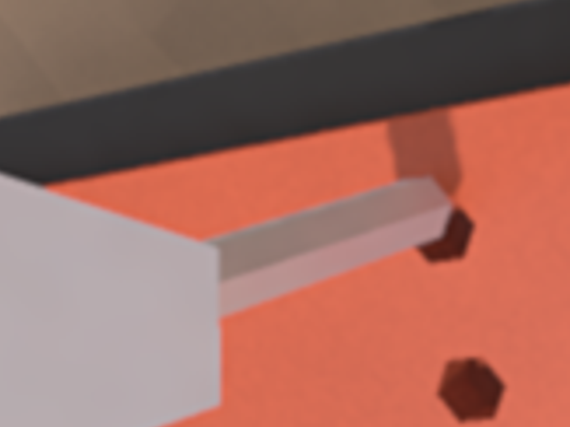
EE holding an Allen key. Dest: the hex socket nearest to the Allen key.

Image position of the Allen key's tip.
[420, 208]
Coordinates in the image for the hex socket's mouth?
[440, 230]
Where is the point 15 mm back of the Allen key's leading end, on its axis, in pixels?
[325, 240]
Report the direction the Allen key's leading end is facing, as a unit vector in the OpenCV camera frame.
[0.58, -0.17, 0.80]
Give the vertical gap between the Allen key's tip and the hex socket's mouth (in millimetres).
2.3
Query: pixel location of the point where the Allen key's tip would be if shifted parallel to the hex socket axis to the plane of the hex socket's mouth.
[434, 203]
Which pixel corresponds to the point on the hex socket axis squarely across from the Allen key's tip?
[427, 234]
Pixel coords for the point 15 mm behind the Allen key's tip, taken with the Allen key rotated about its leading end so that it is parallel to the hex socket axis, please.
[325, 240]
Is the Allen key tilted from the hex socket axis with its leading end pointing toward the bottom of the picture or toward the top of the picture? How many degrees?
0 degrees
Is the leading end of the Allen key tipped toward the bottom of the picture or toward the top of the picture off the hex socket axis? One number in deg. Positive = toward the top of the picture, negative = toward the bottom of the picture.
0
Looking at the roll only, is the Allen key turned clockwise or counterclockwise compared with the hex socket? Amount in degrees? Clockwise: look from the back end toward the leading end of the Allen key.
1 degree clockwise
